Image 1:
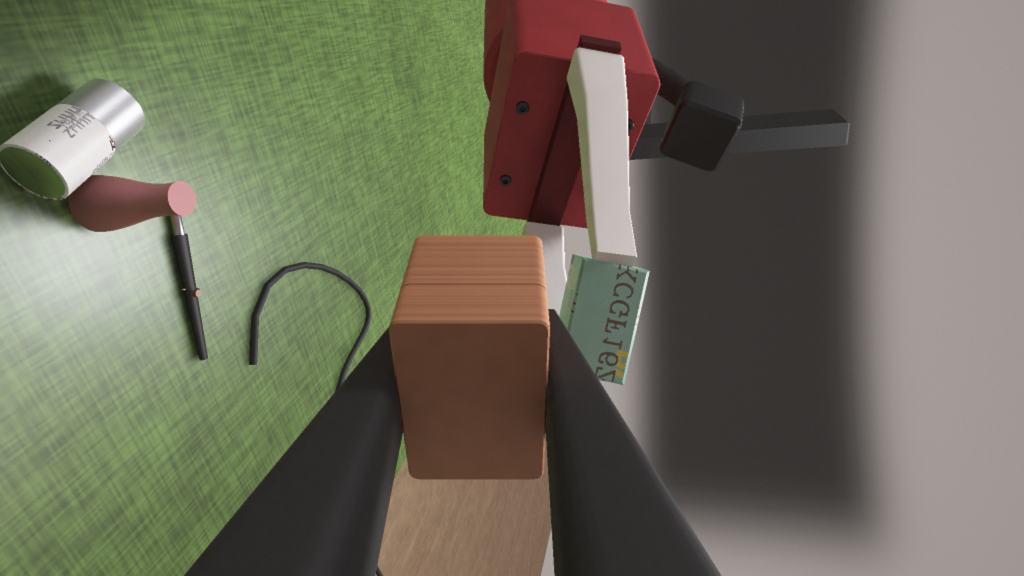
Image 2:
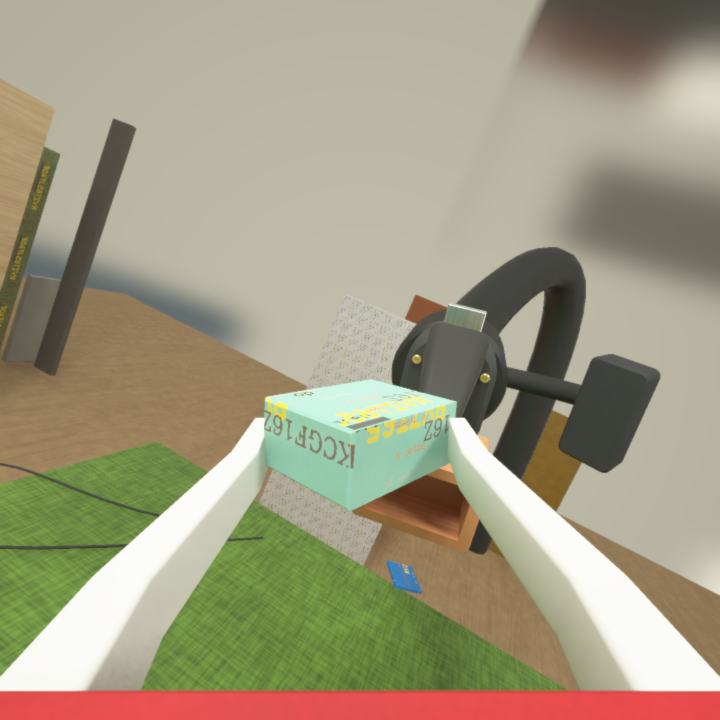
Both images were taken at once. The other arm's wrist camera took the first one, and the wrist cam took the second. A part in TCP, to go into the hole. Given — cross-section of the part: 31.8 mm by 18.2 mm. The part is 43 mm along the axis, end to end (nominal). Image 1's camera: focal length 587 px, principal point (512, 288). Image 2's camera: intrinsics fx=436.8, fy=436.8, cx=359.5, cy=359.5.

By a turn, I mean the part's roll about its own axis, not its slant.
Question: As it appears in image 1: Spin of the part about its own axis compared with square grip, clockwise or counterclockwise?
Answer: Counterclockwise
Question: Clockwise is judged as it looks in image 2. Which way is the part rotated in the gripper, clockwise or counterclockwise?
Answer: Clockwise
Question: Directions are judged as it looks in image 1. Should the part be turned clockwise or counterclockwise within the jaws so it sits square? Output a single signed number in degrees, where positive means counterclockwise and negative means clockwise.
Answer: -6
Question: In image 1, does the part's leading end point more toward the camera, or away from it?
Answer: Toward
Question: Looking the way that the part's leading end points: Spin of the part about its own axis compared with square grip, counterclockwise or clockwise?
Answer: Clockwise
